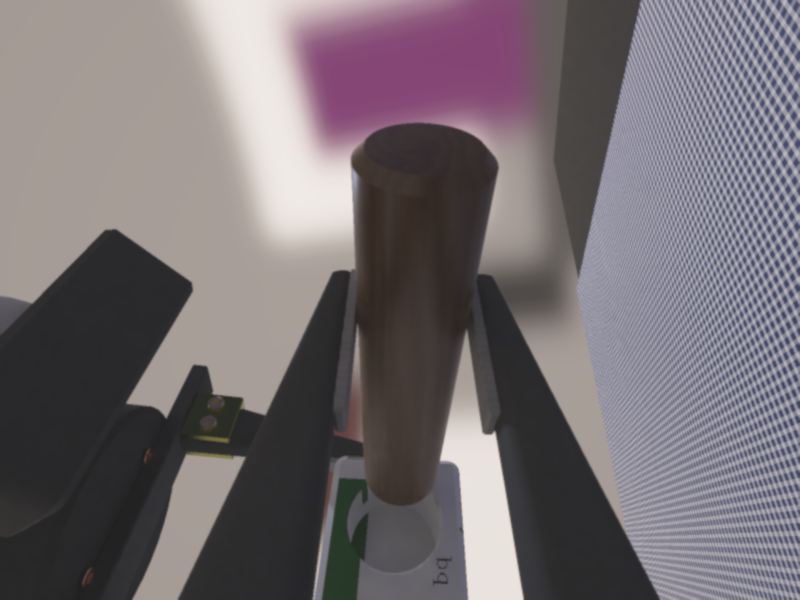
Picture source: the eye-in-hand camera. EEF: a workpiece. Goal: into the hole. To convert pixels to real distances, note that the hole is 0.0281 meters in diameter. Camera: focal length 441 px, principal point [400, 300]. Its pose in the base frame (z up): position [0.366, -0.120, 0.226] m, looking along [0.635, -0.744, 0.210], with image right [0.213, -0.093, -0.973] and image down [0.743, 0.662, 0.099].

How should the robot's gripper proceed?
Move the workpiece 11 mm toward the viewer. Then guide it straight in.
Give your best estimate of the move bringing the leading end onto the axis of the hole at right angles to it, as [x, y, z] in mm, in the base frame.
[-0.2, 11.0, 0.7]
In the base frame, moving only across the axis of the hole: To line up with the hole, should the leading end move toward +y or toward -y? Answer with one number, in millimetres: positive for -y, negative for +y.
-11
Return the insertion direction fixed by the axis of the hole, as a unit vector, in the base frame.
[0.97, 0.00, 0.24]
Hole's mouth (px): [394, 519]
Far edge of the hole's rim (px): [396, 475]
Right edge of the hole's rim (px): [440, 522]
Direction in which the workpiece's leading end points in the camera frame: [-0.03, 0.73, 0.68]
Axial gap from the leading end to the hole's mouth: 9 mm
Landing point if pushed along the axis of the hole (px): [399, 484]
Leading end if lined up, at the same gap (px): [394, 507]
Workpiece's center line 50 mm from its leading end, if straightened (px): [406, 366]
